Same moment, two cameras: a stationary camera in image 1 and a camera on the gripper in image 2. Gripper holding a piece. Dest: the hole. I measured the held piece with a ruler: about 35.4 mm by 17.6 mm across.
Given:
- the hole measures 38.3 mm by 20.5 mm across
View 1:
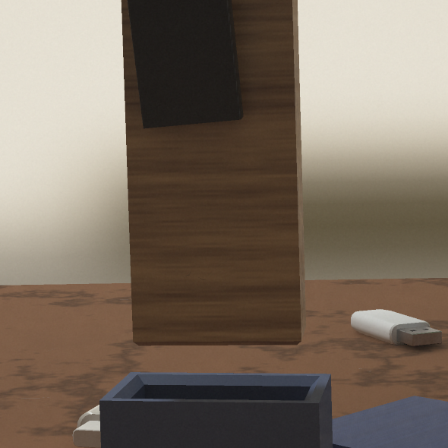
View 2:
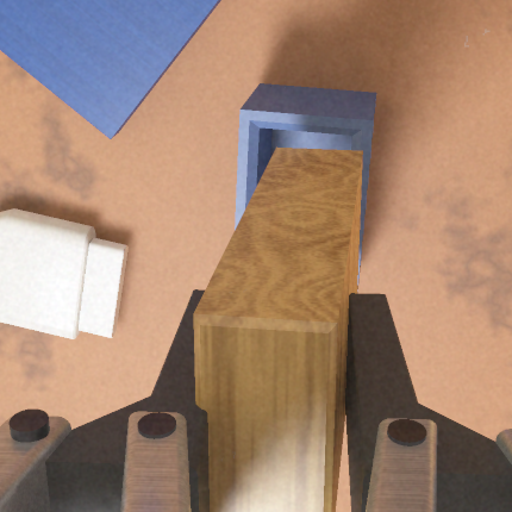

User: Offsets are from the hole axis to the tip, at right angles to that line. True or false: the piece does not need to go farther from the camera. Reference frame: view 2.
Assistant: False
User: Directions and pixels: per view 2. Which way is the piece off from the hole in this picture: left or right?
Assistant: right
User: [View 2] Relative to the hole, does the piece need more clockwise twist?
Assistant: Yes.
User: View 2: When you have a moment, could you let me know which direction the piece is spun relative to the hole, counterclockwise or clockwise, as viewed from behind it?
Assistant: Counterclockwise
